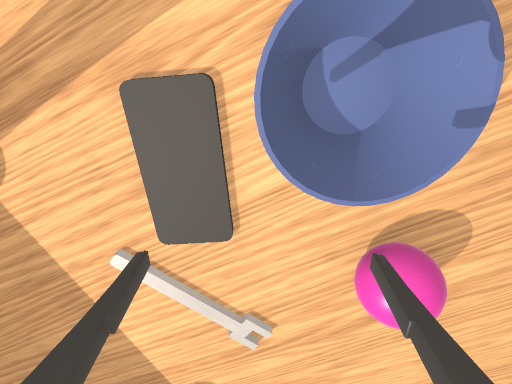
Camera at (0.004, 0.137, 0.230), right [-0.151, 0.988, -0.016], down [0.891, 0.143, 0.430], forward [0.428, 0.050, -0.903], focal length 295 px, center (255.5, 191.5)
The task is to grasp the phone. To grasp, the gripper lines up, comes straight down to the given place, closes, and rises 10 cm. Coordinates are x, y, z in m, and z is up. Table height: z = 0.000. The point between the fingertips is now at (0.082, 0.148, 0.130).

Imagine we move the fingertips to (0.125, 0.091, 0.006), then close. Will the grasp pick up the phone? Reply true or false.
true

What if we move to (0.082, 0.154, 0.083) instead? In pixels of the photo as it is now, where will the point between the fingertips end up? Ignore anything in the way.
(269, 207)

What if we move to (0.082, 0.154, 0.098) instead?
(270, 221)

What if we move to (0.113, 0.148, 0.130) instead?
(249, 311)

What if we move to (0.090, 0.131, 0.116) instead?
(220, 249)

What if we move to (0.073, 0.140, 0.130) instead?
(242, 238)

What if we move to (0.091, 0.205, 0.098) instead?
(360, 247)

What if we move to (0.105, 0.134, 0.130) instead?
(219, 295)

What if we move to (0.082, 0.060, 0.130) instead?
(44, 230)
